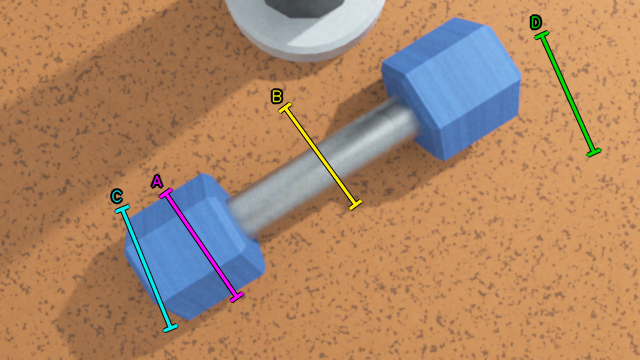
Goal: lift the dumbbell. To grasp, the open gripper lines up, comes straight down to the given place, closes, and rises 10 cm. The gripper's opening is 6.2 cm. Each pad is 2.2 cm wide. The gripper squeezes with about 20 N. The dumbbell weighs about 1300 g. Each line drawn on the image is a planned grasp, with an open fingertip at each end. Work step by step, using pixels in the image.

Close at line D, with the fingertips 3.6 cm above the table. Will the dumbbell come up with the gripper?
Open fingertips: (541, 35) and (593, 152)
Way in: clear.
Between the pads: nothing. They close 1.0 cm to the side of it.
Answer: No
